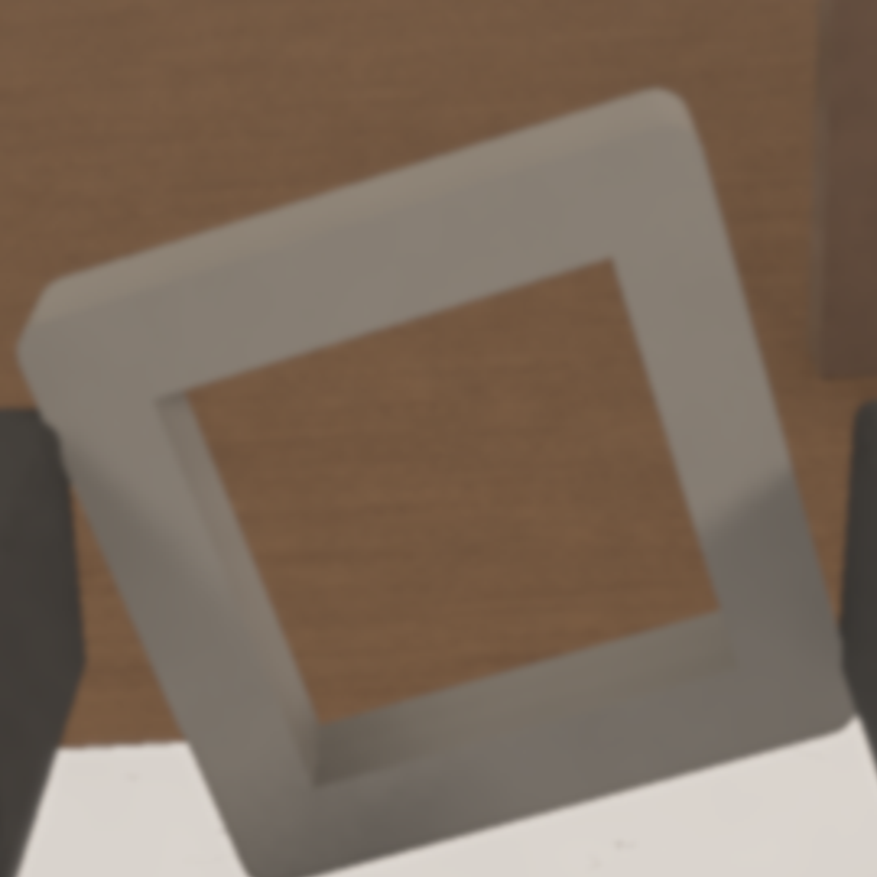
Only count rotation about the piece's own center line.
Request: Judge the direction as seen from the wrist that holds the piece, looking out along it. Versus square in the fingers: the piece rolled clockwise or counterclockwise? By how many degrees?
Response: counterclockwise, 17°
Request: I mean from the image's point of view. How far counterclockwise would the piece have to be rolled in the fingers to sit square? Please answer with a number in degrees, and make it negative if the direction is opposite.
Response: -17
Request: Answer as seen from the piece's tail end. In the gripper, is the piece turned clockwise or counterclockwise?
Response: counterclockwise
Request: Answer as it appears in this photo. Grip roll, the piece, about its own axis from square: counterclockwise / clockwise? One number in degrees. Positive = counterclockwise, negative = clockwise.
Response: +17
